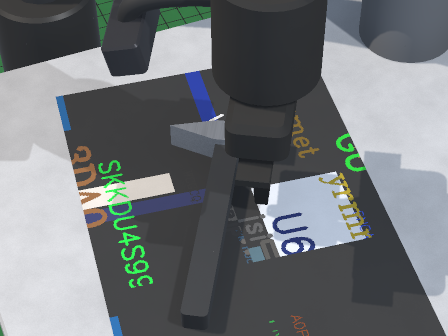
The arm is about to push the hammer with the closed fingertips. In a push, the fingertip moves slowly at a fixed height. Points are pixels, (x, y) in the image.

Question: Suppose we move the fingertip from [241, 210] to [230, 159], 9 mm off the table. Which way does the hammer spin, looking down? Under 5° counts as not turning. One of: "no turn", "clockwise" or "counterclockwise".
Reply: clockwise
